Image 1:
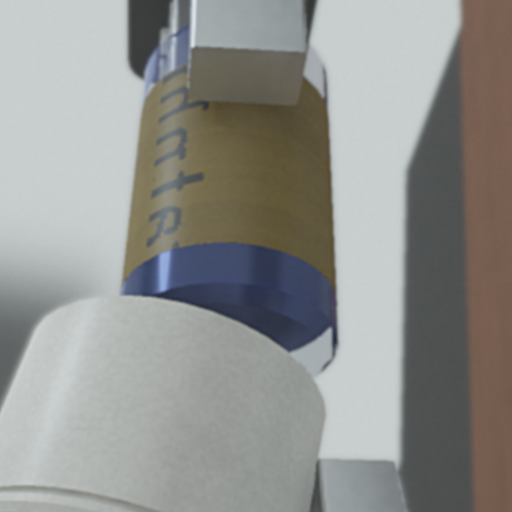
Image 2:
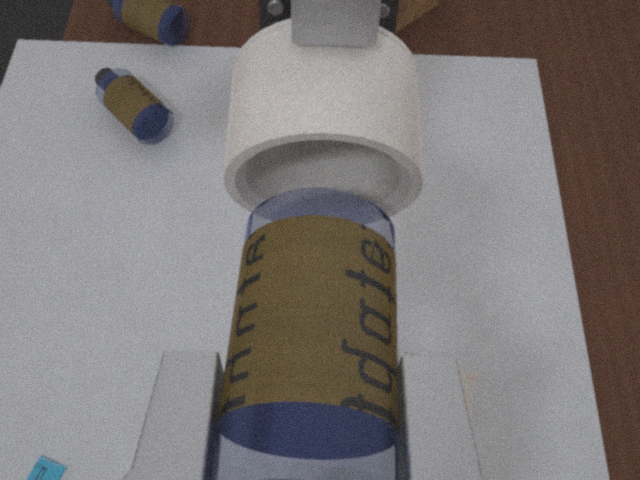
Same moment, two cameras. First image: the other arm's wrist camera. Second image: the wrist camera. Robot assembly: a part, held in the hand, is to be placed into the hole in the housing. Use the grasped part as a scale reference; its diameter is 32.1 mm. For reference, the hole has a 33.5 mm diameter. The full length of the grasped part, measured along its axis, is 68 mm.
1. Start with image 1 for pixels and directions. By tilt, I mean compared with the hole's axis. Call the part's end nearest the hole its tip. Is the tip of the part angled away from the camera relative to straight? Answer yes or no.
yes

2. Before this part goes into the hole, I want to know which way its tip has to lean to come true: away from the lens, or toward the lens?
Toward the lens

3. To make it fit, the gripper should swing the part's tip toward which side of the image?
Left

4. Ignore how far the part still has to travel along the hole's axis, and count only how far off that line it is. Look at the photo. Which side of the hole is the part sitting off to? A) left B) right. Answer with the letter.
B
